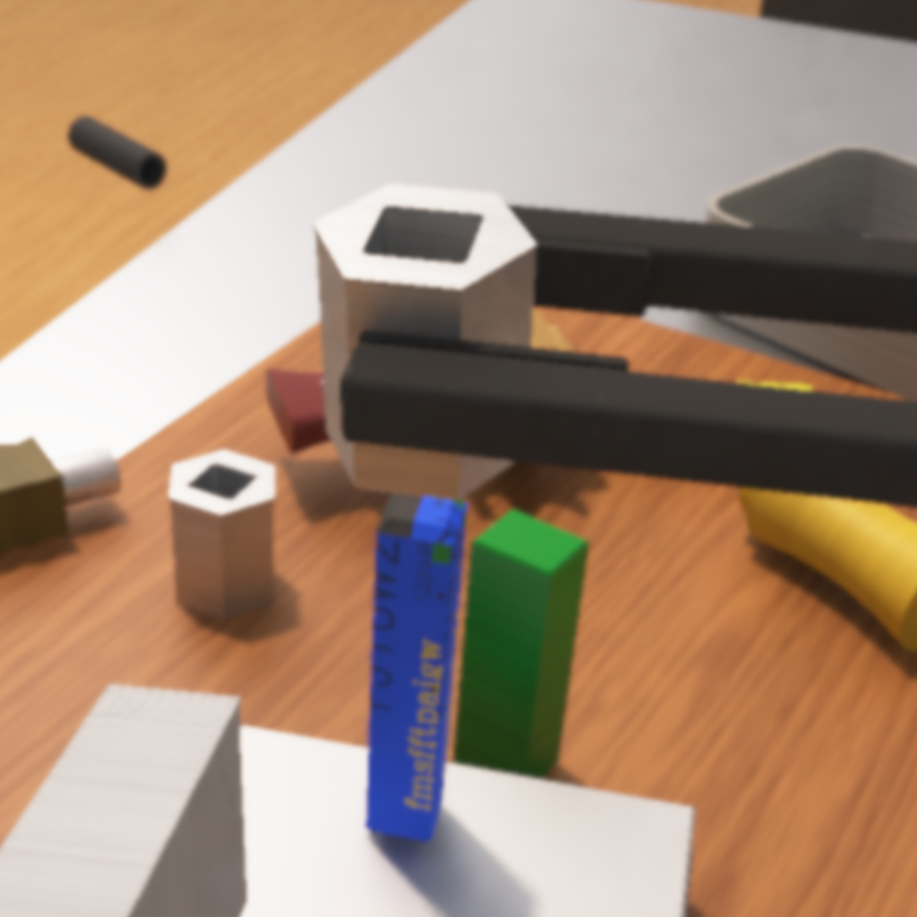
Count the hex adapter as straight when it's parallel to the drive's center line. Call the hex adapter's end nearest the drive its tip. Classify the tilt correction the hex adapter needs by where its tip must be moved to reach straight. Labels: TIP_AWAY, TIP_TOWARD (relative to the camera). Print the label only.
TIP_TOWARD
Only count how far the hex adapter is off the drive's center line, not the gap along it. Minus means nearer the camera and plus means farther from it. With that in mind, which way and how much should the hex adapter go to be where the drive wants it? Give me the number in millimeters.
+26 mm
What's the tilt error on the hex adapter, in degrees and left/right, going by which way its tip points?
3.2° right
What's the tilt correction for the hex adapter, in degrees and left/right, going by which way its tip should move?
3.2° left
